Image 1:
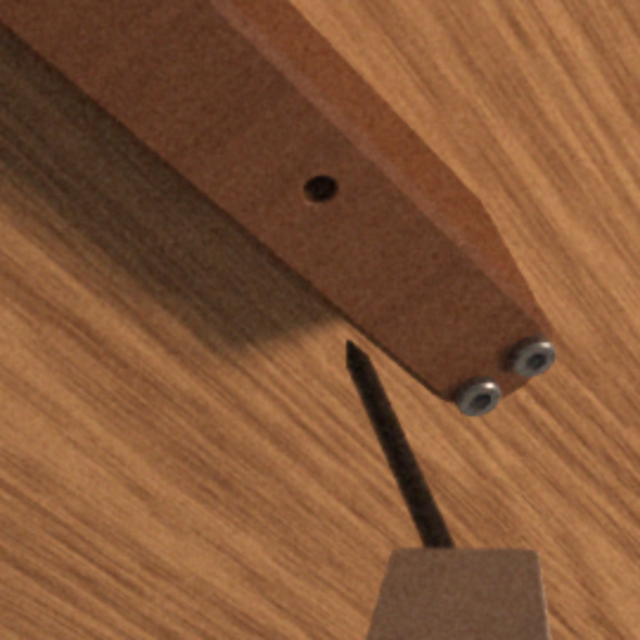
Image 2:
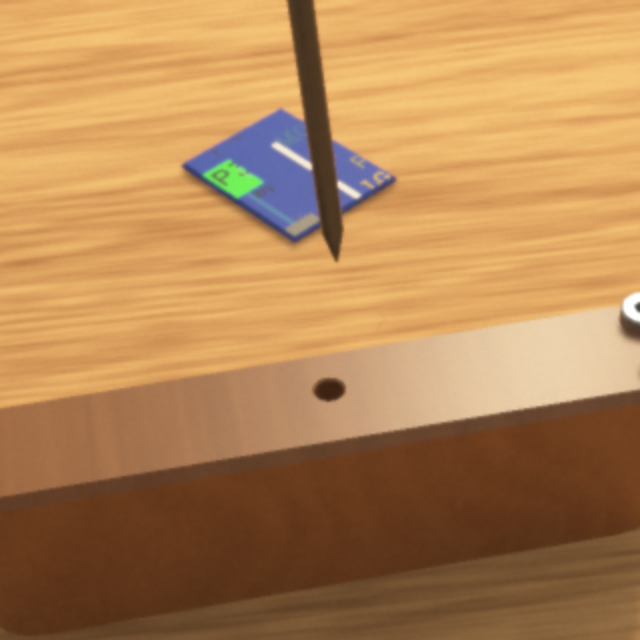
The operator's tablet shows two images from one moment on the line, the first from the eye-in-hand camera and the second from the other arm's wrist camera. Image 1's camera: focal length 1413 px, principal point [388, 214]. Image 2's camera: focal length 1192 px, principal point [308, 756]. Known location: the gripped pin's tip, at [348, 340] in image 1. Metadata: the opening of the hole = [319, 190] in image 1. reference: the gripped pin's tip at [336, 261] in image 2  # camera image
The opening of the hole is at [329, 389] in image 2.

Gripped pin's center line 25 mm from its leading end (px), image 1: [428, 521]

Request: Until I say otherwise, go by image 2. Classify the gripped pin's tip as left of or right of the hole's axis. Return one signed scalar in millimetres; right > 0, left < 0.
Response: 1

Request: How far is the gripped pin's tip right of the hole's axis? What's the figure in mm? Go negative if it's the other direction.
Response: 1

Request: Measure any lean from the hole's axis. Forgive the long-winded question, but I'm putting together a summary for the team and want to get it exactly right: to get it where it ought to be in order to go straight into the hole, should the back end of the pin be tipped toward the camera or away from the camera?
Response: Toward

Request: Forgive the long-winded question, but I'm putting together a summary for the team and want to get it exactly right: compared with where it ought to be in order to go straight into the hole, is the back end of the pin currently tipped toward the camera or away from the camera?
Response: Away
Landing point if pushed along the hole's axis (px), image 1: [299, 215]
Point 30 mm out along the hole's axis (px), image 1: [401, 389]
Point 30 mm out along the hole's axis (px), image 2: [317, 150]
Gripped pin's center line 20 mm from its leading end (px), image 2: [308, 62]

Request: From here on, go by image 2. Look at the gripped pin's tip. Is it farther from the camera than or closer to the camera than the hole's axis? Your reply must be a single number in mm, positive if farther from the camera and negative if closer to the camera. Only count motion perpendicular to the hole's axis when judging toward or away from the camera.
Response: -3

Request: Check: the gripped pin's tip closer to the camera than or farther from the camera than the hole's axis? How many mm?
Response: Closer, 3 mm
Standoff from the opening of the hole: 20 mm
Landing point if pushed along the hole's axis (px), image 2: [342, 408]

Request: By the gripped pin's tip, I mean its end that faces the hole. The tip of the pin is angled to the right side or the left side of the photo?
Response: It is angled to the right side.

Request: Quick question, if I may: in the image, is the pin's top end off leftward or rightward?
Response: It is off 5° leftward.
